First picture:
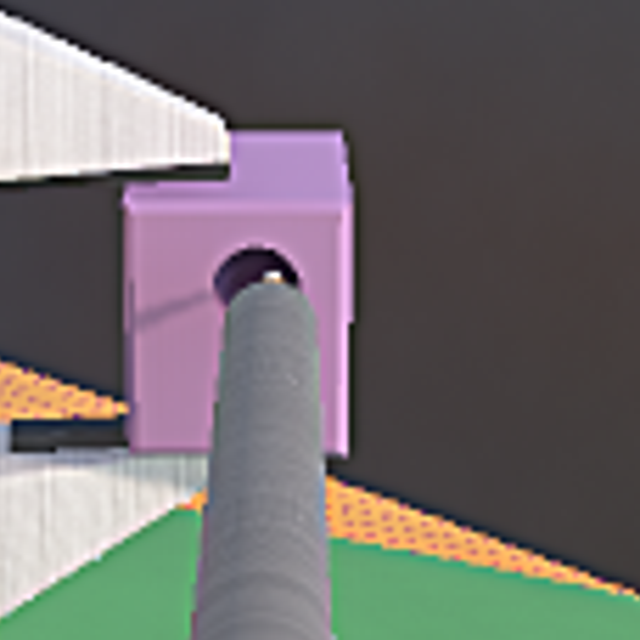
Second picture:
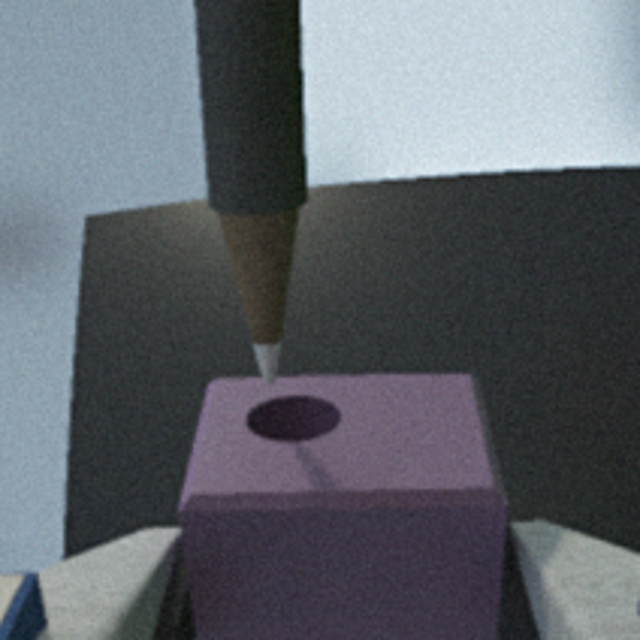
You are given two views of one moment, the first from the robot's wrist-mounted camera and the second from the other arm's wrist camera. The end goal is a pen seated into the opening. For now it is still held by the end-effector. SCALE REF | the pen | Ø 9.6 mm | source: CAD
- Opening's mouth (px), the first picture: (256, 289)
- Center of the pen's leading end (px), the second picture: (269, 383)

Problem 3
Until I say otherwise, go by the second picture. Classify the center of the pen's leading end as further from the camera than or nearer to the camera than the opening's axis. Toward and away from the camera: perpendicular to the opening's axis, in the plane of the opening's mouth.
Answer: Further

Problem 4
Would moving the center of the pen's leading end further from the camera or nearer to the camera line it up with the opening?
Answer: Nearer
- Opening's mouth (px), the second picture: (293, 417)
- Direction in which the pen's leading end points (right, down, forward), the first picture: [-0.02, -0.51, 0.86]
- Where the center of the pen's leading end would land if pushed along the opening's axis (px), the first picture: (272, 269)

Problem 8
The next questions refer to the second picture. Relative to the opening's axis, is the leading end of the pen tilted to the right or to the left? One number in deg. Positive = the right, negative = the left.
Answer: 0

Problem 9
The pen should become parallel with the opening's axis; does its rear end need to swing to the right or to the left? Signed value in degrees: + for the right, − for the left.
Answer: 0
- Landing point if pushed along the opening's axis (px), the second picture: (271, 410)
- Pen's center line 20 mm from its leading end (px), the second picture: (258, 199)
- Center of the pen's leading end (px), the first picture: (272, 276)
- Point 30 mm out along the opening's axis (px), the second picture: (278, 134)
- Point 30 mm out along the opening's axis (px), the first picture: (251, 369)

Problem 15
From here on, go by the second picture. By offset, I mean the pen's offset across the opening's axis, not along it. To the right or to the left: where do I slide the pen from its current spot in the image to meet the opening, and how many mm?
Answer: To the right, 2.2 mm
